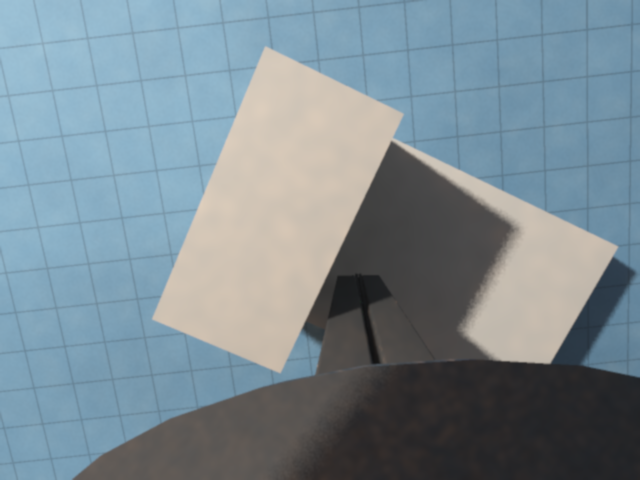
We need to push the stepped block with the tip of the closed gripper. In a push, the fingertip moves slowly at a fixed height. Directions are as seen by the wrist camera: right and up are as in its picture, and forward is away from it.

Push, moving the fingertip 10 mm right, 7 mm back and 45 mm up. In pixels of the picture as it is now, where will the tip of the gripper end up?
(408, 86)

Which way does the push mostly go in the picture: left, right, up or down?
up

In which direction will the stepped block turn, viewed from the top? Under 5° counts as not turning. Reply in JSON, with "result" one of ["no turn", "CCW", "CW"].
{"result": "no turn"}
